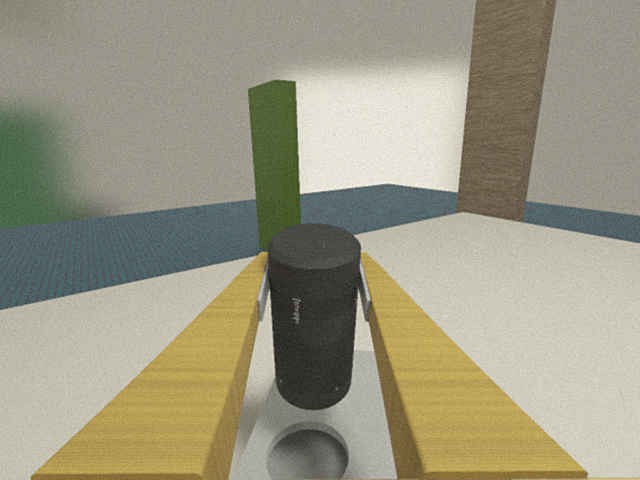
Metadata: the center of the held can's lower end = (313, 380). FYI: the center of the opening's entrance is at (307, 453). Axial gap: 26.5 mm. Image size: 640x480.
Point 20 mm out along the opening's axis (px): (305, 415)
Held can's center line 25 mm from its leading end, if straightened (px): (312, 329)
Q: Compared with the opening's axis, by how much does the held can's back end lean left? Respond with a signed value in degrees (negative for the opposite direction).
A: -1
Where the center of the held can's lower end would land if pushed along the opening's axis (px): (315, 428)
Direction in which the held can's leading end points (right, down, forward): [-0.01, 0.90, 0.44]
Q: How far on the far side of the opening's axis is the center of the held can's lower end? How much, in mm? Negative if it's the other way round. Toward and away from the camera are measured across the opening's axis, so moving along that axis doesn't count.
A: 12.7
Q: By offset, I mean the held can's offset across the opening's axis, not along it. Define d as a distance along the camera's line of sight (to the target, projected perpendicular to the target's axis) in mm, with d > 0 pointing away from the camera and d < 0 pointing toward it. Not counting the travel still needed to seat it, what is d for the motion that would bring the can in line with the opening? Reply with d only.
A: -12.7
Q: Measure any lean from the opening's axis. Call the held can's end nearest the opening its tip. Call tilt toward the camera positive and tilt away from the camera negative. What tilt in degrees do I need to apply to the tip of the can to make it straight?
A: +10°
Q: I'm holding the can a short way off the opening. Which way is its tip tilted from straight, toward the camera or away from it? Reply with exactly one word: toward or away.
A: away
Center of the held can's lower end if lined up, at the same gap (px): (305, 401)
